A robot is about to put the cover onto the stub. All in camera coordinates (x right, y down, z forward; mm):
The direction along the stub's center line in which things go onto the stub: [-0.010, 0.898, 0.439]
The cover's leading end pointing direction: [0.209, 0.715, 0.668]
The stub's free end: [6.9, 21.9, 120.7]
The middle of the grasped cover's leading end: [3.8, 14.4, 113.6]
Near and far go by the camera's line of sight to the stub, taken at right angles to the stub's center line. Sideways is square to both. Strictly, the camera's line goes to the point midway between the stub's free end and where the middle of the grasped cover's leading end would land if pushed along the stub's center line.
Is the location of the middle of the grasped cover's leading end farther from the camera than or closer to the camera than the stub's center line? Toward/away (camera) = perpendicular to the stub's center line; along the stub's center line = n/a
closer
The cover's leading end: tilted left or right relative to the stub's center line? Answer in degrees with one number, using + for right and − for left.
12
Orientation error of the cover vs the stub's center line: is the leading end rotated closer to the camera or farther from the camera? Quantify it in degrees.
farther, 18°
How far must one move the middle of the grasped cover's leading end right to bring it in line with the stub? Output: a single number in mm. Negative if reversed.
3
